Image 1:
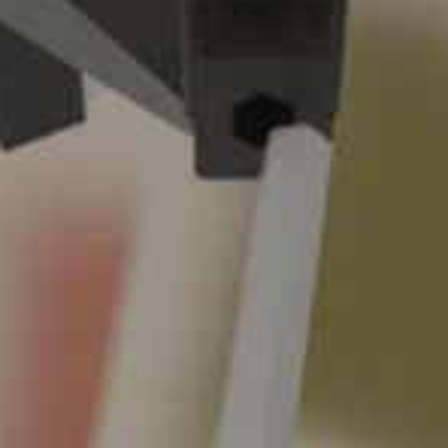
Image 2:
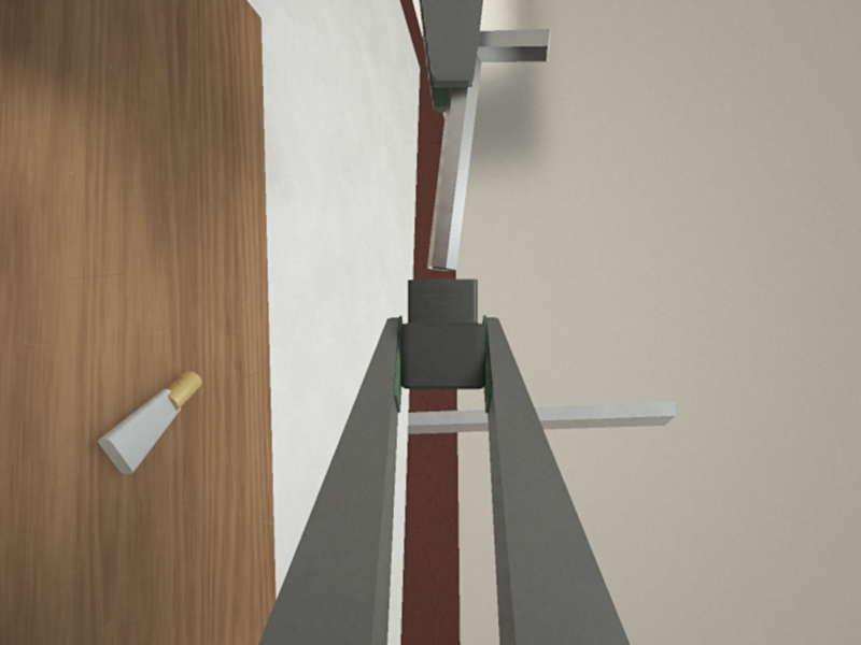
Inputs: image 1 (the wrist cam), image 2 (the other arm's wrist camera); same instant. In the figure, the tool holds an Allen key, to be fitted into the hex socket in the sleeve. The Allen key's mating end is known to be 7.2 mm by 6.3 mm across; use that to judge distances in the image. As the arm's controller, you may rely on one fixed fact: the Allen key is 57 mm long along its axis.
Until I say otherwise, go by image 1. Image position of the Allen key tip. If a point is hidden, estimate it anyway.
x=298, y=146
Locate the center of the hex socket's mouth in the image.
x=263, y=121
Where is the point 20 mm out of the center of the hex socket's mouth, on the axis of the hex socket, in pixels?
x=265, y=260
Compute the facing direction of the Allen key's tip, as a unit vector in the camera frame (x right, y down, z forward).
[0.16, -0.87, 0.47]
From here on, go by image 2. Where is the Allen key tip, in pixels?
x=441, y=269
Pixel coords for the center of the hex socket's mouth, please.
x=442, y=284
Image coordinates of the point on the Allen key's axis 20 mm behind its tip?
x=451, y=187
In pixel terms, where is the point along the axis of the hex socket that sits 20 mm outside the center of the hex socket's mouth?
x=442, y=201
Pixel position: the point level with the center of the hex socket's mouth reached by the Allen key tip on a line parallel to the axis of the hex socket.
x=441, y=286
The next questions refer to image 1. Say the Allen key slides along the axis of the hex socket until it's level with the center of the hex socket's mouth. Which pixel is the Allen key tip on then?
x=297, y=119
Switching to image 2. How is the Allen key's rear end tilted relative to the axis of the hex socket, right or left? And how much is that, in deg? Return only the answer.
7 degrees right
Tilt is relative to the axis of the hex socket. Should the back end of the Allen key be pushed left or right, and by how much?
Left, 7°
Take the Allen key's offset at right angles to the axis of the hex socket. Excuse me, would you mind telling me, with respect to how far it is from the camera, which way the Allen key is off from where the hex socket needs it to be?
Too far from the camera
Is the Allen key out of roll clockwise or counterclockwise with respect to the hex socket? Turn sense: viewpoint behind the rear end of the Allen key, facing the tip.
Clockwise
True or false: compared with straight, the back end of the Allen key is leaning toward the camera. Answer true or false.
true
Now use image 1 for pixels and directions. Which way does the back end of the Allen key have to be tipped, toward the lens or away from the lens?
Toward the lens
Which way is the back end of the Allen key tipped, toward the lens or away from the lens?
Away from the lens
